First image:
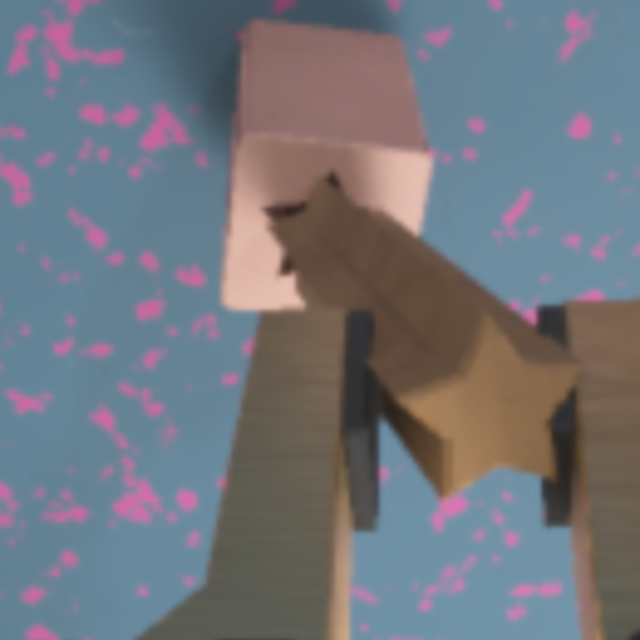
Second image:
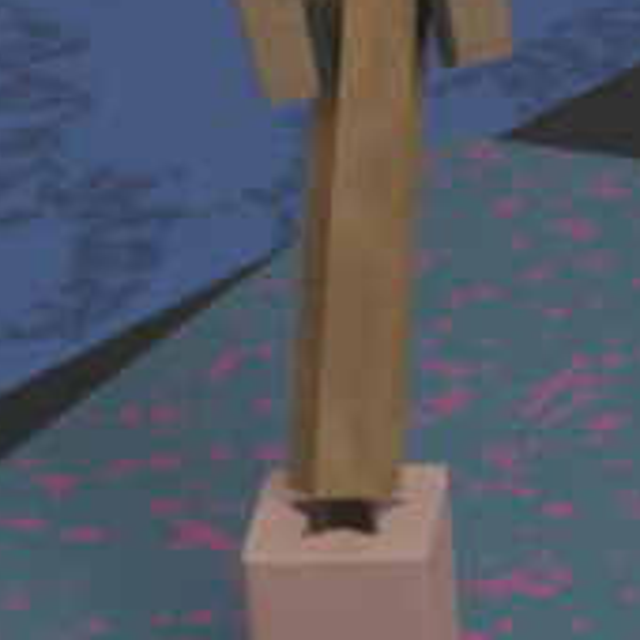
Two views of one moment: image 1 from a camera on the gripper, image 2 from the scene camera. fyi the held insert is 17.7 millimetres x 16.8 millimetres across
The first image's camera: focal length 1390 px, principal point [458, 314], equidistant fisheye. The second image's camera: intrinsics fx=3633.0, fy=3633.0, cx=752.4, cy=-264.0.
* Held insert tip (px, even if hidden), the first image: [325, 235]
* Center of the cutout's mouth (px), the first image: [324, 232]
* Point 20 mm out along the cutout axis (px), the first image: [328, 299]
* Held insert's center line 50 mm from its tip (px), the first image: [399, 312]
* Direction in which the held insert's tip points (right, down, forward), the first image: [-0.26, -0.23, 0.94]
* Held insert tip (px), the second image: [345, 494]
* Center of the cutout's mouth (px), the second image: [345, 510]
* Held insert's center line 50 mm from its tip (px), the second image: [365, 172]
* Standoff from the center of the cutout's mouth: 2.4 mm
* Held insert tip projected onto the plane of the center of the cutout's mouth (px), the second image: [346, 508]
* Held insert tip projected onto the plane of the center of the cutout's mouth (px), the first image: [324, 227]

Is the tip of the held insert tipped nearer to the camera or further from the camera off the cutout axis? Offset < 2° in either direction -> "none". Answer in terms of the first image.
Further

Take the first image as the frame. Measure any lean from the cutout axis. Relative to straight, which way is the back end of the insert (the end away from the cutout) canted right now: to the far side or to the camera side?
Camera side

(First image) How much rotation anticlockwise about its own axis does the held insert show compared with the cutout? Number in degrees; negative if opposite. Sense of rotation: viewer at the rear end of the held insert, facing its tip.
12

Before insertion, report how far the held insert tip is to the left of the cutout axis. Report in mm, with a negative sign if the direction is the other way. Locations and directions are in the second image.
-0.1
